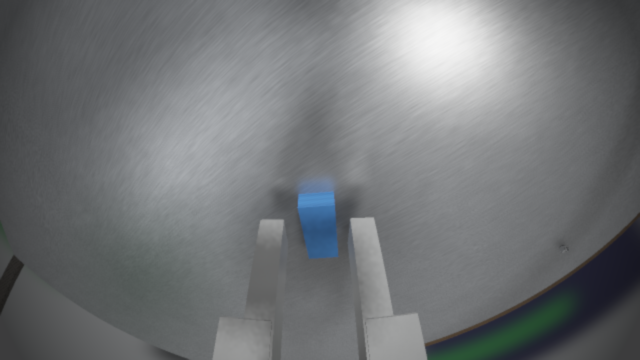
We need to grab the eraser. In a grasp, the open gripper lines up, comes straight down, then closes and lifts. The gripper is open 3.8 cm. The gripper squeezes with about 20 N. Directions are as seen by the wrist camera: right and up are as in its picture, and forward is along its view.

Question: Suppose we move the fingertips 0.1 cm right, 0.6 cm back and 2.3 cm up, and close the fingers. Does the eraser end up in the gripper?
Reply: Yes

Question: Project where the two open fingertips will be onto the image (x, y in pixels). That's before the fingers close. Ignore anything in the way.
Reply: (285, 195) and (351, 194)

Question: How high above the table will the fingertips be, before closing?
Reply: 0.5 cm

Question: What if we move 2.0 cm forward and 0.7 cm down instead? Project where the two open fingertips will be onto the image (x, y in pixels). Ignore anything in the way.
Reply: (290, 235) and (345, 234)
